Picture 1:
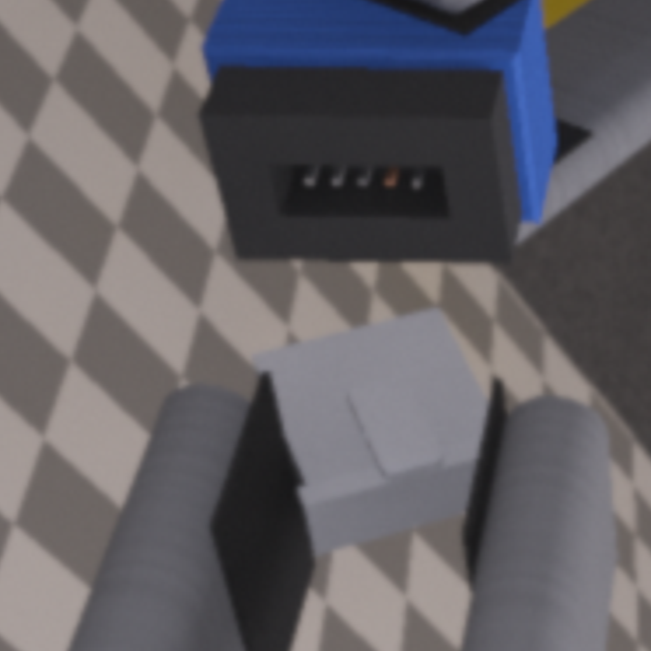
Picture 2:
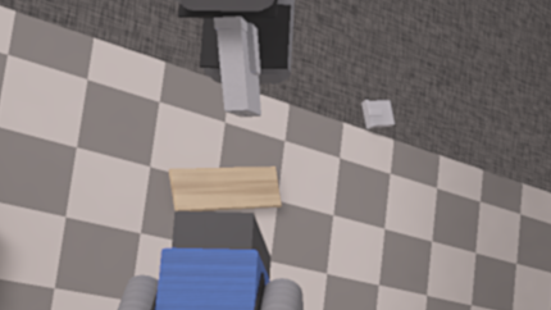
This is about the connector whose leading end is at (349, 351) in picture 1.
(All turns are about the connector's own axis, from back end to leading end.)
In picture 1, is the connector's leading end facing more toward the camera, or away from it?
Away
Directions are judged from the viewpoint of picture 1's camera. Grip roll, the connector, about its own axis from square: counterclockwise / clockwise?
Clockwise
